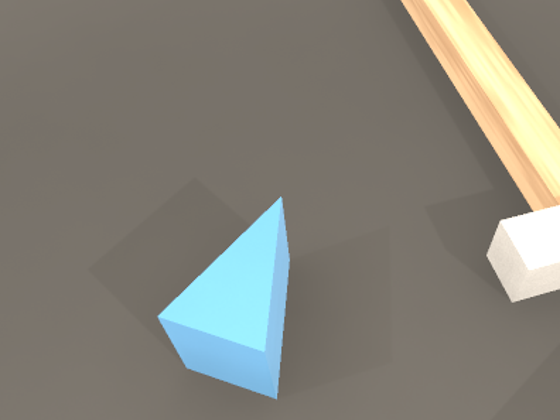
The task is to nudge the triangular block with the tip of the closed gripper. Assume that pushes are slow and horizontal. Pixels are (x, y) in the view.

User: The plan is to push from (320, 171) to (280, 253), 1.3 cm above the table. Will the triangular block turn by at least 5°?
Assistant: No
